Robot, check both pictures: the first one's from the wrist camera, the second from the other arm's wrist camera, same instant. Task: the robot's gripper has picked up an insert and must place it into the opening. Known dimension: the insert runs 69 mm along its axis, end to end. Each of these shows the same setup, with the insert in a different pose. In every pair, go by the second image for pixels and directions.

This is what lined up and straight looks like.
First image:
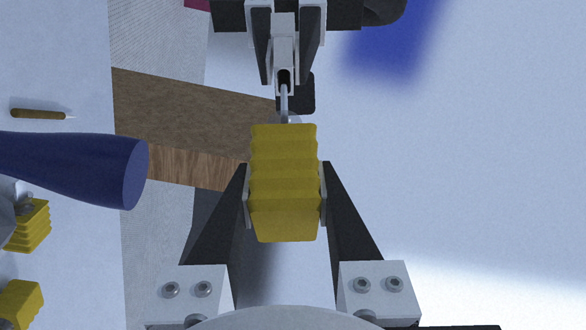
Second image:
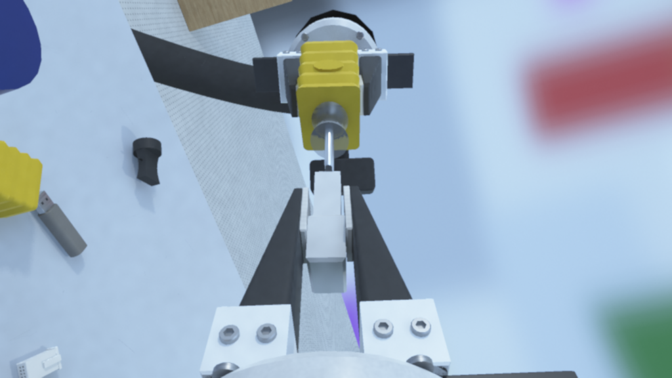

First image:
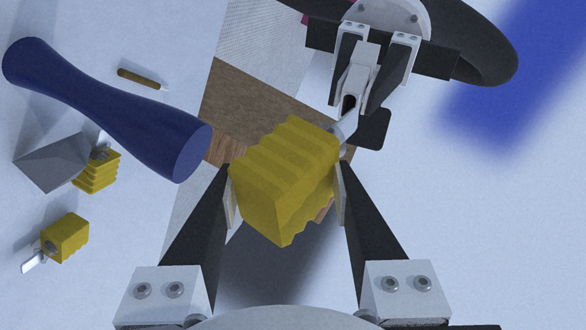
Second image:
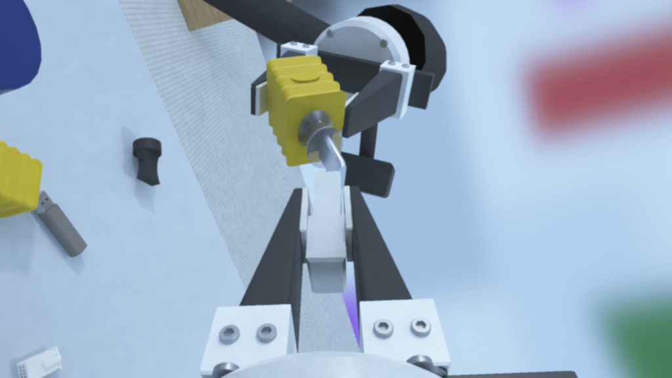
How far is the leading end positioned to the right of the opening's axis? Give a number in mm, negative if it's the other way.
+5.0
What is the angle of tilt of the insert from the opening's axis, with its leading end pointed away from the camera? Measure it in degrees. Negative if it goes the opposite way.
-5
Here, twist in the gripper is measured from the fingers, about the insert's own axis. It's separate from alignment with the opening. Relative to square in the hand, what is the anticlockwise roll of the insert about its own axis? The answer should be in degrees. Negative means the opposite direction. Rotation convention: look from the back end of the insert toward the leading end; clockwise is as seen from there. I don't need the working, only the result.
+4
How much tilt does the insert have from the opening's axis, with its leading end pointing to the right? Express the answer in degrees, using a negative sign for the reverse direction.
+21
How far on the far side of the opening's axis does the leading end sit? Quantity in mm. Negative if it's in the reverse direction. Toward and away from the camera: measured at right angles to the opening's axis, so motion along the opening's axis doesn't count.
-0.1
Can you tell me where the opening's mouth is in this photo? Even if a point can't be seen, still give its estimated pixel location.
(328, 188)
